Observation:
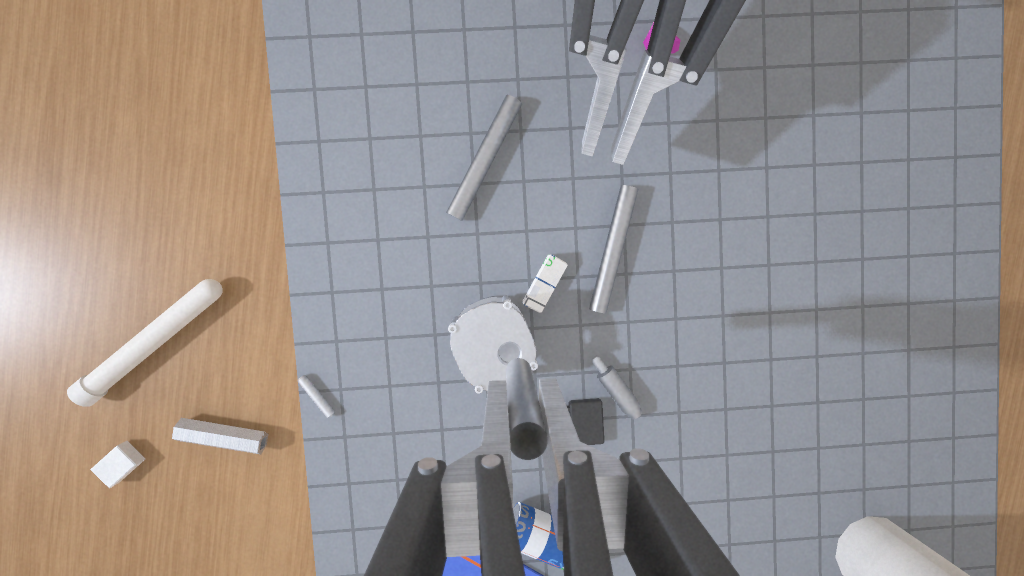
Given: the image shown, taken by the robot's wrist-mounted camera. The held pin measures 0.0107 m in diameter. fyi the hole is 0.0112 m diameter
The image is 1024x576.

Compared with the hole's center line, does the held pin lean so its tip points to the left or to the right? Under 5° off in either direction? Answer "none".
none
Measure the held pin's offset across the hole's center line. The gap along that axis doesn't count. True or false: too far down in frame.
False
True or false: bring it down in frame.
True
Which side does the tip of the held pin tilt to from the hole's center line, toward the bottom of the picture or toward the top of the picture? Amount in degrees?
Up, 1°
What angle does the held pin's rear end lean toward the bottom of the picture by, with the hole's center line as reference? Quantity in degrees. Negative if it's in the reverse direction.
1
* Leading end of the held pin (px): (518, 370)
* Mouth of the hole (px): (509, 353)
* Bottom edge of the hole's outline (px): (509, 364)
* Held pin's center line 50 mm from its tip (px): (523, 409)
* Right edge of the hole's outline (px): (520, 353)
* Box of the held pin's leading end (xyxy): [506, 358, 531, 383]
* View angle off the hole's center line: 12°
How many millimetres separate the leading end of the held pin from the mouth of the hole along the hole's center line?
Hard to tell when looking along the axis: probably 51 to 79 mm. A look from the side would help.
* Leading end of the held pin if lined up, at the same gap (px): (514, 381)
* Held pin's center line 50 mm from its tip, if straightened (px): (526, 407)
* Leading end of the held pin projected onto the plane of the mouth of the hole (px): (513, 345)
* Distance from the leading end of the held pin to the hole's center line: 5.0 mm
